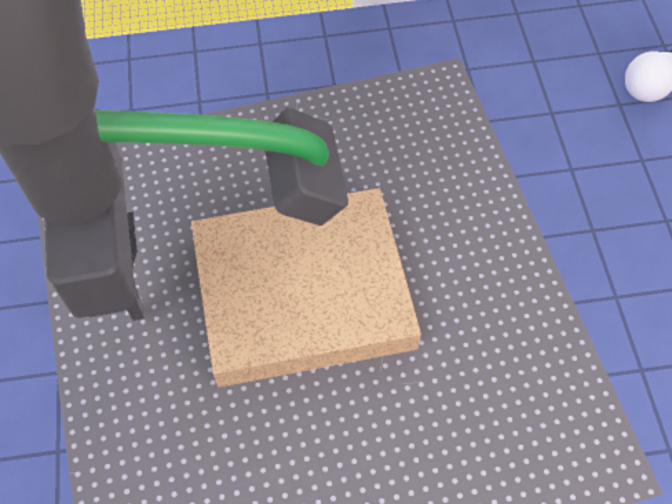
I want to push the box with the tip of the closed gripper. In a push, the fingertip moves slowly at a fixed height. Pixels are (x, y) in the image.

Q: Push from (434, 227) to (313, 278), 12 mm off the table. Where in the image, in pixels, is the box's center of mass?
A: (302, 283)

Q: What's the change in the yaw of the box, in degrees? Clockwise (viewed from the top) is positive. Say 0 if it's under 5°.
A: 0
